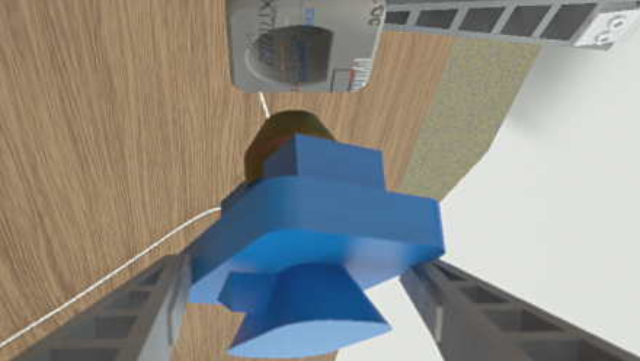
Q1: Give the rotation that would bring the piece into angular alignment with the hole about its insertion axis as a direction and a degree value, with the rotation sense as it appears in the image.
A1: anticlockwise 26 deg
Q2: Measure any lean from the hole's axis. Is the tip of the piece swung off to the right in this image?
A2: No.
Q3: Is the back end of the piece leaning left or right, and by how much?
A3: Right, 2°
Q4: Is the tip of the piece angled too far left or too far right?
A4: Too far left
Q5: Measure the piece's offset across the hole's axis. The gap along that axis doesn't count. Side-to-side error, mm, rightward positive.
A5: -2.1 mm
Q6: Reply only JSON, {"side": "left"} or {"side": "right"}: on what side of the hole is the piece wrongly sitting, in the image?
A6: {"side": "left"}
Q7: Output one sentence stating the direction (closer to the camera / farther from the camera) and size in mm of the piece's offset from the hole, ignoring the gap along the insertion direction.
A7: The piece is 1.1 mm farther from the camera.
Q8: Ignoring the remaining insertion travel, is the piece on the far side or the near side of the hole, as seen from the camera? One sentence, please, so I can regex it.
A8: It is on the far side.
